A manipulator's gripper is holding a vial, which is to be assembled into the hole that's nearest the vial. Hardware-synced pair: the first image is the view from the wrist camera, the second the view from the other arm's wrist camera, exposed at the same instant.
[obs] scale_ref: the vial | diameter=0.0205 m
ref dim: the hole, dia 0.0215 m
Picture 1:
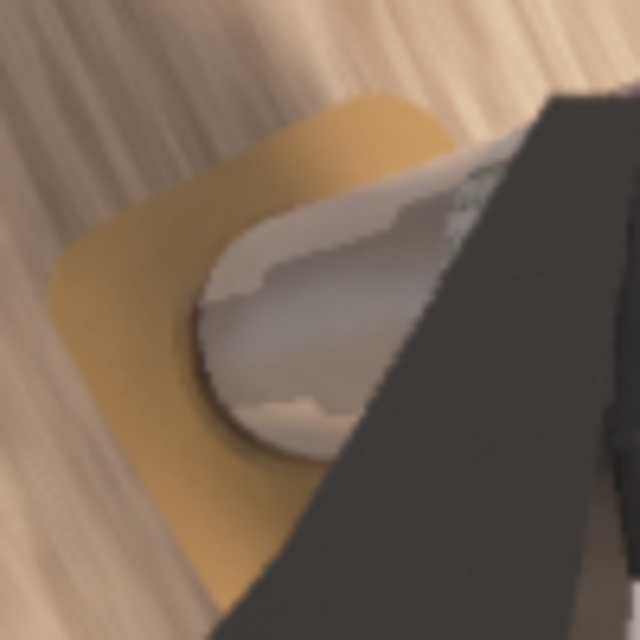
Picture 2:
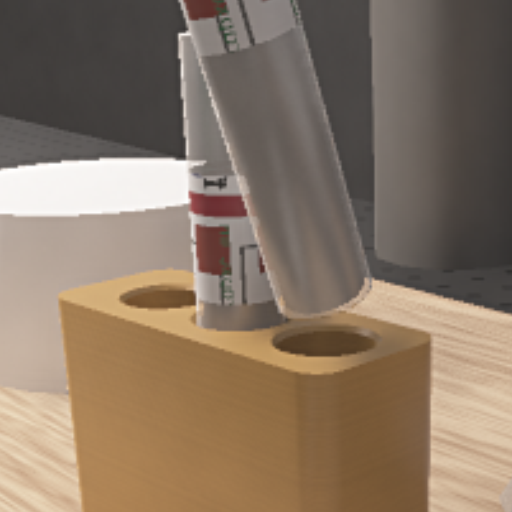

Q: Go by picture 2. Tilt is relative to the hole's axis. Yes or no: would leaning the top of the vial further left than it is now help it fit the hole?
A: no
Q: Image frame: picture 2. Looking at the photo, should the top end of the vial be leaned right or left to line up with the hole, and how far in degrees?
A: Right, 14°
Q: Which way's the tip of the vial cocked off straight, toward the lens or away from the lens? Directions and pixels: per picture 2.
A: Away
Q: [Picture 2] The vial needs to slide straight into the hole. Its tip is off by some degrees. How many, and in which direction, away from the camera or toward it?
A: 9 degrees, away from the camera.
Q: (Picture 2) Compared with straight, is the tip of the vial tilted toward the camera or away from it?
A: The tip is tilted 9° away from the camera.
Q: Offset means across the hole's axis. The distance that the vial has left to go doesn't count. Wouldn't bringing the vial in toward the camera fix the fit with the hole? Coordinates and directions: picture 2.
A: No
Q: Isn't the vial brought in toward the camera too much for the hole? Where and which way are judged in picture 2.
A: Yes
